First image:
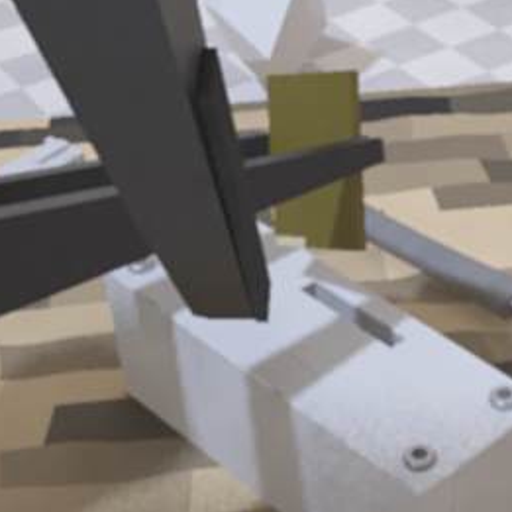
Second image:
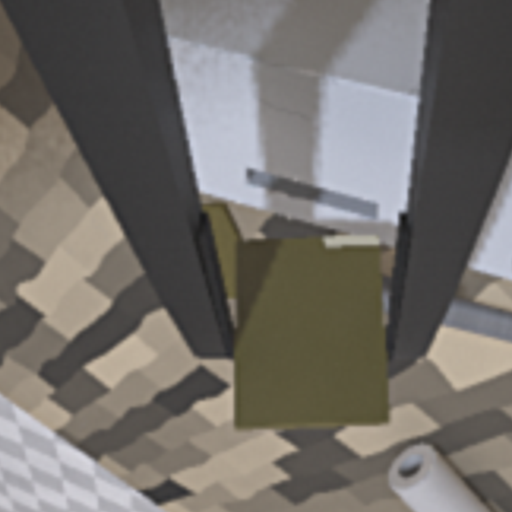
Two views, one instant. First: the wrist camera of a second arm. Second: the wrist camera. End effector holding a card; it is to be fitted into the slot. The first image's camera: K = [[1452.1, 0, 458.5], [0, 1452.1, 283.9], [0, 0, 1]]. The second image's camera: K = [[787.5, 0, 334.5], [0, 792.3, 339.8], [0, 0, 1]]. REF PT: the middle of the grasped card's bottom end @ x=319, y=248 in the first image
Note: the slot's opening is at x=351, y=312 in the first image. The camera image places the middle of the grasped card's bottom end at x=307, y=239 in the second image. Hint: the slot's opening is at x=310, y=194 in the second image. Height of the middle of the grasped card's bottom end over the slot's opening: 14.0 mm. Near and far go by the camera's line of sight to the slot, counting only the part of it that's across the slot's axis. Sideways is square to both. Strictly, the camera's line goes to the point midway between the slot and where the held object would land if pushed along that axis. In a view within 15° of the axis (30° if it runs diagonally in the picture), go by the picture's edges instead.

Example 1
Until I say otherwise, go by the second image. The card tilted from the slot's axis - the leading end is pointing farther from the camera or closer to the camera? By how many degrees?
closer, 12°

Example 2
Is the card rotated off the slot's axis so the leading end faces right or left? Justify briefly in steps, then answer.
Leading end at x=307, y=239
30 mm back along its center line: x=312, y=413
If it were straight, that would be at x=231, y=371
The difference has a component of 94.0 px right
At about 6.67 px/mm, that's 94.0 / 6.67 = 14.1 mm
Its tail end leans asin(14.1 / 30) = 28° that way, so its leading end points left
Answer: left

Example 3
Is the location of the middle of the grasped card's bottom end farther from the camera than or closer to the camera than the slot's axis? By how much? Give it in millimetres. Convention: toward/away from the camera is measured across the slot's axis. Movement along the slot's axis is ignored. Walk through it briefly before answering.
The second image: leading end at x=307, y=239, slot at x=310, y=194
The first image: leading end at x=319, y=248, slot at x=351, y=312
Let g be the gap along the axis, d the offset away from the second image's camera, and s the offset to the right in the second image
s ≈ 3.5 mm
In the second image it looks 6.6 mm out along the axis: 0.69 g + 0.72 d - 0.01 s = 6.6
In the first image it looks -5.1 mm across the axis (right is positive): 0.95 d - 0.31 s = -5.1
Solving: g = 14.0 mm, d = -4.2 mm
Answer: closer, 4.2 mm
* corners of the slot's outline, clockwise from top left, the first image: x=300, y=288, x=314, y=280, x=405, y=337, x=391, y=347
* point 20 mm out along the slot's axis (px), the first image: x=345, y=226
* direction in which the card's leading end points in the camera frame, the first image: [0.04, 0.99, 0.13]
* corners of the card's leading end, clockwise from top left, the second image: x=235, y=239, x=379, y=233, x=378, y=239, x=236, y=244
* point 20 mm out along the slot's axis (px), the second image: x=267, y=266
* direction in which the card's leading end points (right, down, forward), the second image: [-0.04, -0.94, 0.34]
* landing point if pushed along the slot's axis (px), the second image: x=336, y=189
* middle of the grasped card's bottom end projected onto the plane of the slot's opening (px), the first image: x=324, y=307
